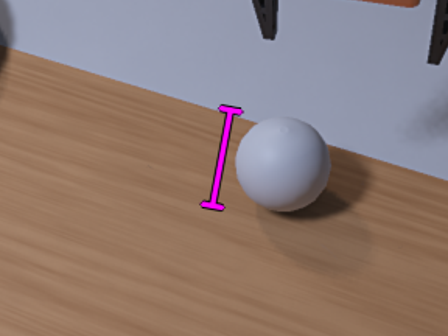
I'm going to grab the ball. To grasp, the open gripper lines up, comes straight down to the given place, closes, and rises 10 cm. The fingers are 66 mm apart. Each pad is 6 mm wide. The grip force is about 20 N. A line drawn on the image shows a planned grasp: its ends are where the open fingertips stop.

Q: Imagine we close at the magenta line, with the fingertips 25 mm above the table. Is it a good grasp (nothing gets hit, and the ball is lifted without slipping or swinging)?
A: No
